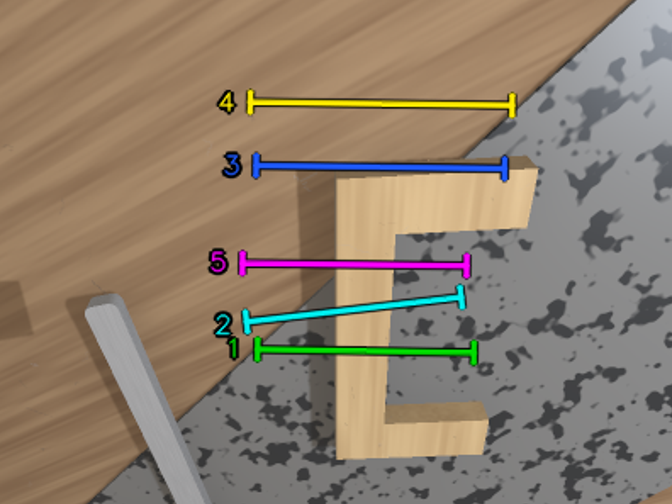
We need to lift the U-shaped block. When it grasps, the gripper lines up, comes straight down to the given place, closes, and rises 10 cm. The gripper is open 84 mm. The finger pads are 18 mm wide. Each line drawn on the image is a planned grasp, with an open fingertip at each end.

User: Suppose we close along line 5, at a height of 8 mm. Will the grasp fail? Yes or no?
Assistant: No
